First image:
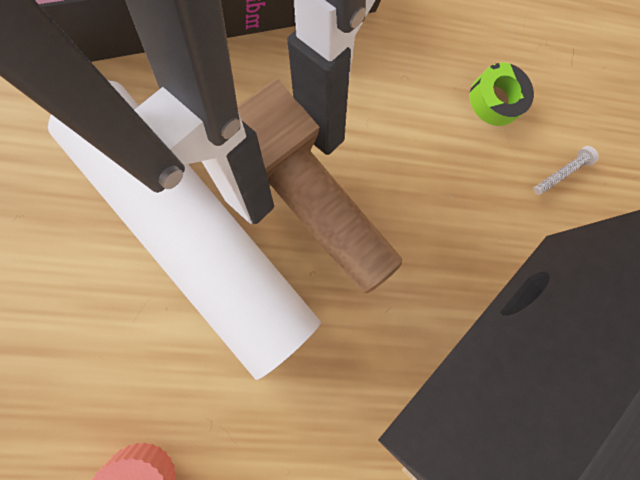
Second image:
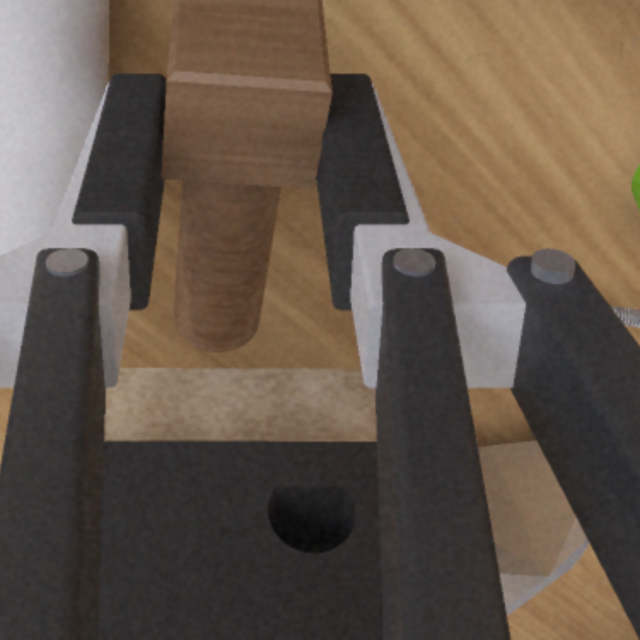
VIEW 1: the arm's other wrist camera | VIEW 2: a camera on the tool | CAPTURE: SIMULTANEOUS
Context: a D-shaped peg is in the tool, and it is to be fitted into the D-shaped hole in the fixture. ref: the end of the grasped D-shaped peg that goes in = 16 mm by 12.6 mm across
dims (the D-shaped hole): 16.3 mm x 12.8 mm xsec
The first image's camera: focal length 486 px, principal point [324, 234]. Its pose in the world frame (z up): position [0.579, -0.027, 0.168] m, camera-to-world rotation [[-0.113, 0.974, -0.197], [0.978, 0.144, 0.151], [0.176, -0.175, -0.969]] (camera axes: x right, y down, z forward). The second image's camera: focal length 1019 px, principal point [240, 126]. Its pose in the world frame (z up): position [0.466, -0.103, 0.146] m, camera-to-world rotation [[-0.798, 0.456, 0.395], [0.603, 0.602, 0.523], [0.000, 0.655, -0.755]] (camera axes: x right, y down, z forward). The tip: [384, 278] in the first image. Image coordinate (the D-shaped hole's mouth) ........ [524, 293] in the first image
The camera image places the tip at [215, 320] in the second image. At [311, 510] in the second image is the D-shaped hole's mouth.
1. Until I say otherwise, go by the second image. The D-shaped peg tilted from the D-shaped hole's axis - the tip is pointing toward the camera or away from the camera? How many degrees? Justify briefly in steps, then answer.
Tip at [215, 320]
50 mm back along its center line: [240, 113]
If it were straight, that would be at [211, 112]
The difference has a component of 0.8 px away from the camera
At about 4.25 px/mm, that's 0.8 / 4.25 = 0.2 mm
Its tail end leans asin(0.2 / 50) = 0° that way
Answer: 0 deg

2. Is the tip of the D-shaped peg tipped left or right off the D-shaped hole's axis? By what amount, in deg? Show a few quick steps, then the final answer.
Tip at [215, 320]
50 mm back along its center line: [240, 113]
If it were straight, that would be at [211, 112]
The difference has a component of 28.8 px right
At about 6.55 px/mm, that's 28.8 / 6.55 = 4.4 mm
Its tail end leans asin(4.4 / 50) = 5° that way, so its tip points left
Answer: left, 5 deg

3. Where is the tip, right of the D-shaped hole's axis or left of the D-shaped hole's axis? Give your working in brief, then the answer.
Tip at [215, 320], D-shaped hole at [311, 510]
Gap along the axis ≈ 26.6 mm
Pushed straight in, it lands at [217, 403]
Its miss has a component of 97.4 px left
Scale that way ≈ 5.18 px/mm
Offset = 97.4 / 5.18 = 18.8 mm
Answer: left

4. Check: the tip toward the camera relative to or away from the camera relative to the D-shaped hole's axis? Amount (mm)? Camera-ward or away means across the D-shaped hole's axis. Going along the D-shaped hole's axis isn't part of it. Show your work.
The second image: tip at [215, 320], D-shaped hole at [311, 510]
The first image: tip at [384, 278], D-shaped hole at [524, 293]
Let g be the gap along the axis, d the offset away from the second image's camera, and s the offset to the right in the second image
s ≈ -18.8 mm
In the second image it looks 30.5 mm out along the axis: 0.48 g + 0.87 d + 0.09 s = 30.5
In the first image it looks 29.4 mm out along the axis: 0.94 g + 0.32 d + 0.14 s = 29.4
Solving: g = 26.4 mm, d = 22.4 mm
Answer: away, 22.4 mm
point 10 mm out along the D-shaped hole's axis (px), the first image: [497, 266]
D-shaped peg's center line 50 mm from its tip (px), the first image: [277, 152]
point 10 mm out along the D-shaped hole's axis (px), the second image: [314, 481]
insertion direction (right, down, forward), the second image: [0.00, 0.76, 0.66]
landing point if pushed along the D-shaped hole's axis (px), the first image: [446, 340]

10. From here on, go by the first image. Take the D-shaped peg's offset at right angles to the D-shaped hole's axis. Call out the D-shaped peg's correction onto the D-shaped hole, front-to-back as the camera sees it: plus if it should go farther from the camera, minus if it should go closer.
-15.2 mm
